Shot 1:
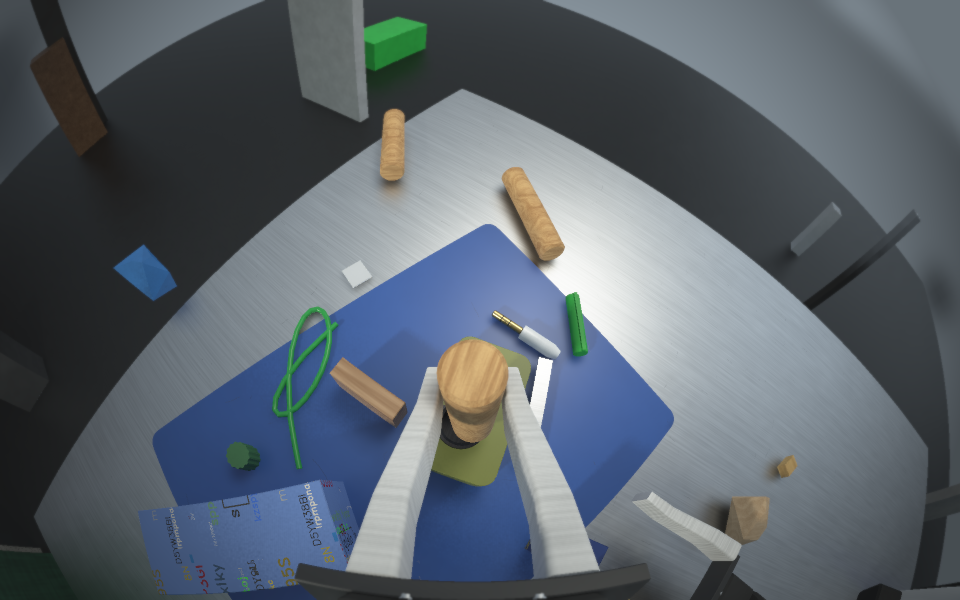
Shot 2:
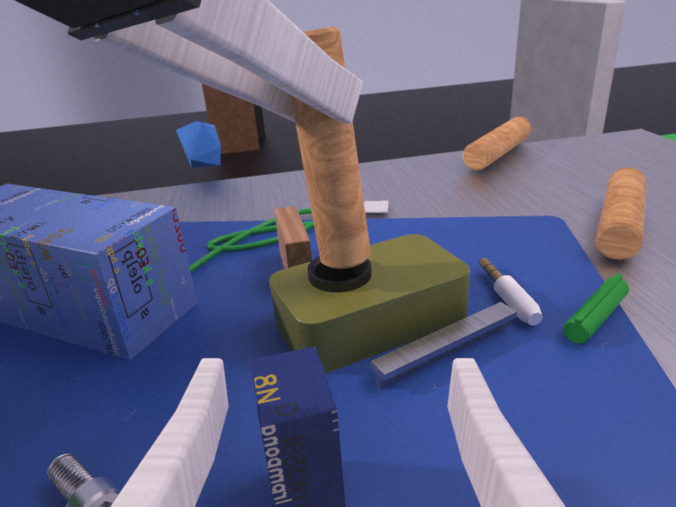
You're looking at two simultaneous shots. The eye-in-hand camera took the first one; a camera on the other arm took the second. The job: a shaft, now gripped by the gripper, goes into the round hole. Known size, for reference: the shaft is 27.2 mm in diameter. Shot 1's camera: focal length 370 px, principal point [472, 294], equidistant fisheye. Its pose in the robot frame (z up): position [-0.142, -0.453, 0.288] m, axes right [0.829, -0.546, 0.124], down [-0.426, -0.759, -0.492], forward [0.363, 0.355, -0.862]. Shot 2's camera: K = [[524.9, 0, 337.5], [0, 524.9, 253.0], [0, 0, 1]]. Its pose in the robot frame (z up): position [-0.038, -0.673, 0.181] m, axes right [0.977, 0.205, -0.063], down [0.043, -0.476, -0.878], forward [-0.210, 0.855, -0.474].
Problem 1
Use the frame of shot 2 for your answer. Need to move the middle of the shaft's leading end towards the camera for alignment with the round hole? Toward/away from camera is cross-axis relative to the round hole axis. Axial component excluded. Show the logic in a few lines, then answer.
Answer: Tip at [346, 259], round hole at [339, 266]
Gap along the axis ≈ 7.1 mm
Pushed straight in, it lands at [346, 270]
Its miss has a component of 4.8 px towards the camera
Scale that way ≈ 0.92 px/mm
Offset = 4.8 / 0.92 = 5.2 mm
So: no
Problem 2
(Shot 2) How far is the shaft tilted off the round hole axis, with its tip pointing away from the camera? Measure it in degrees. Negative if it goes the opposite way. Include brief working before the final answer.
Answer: If it were straight, the shaft would be seen about 61° from end-on
It's seen about 66° from end-on
Its tail end leans 66 - 61 = 5° away from the camera, so its tip points towards the camera
So: -5
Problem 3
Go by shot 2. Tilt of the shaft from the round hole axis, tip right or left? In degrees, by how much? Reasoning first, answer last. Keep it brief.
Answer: Tip at [346, 259]
50 mm back along its center line: [331, 168]
If it were straight, that would be at [340, 169]
The difference has a component of 8.8 px left
At about 2.03 px/mm, that's 8.8 / 2.03 = 4.3 mm
Its tail end leans asin(4.3 / 50) = 5° that way, so its tip points right
So: 5° right
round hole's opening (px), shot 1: [461, 423]
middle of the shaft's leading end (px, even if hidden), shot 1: [472, 422]
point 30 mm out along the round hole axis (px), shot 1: [466, 414]
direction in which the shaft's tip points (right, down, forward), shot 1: [0.00, 0.49, 0.87]
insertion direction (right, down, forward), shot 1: [-0.12, 0.49, 0.86]
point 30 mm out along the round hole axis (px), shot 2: [335, 216]
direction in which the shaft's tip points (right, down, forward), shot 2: [0.15, 0.91, 0.39]
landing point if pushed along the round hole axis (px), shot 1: [471, 424]
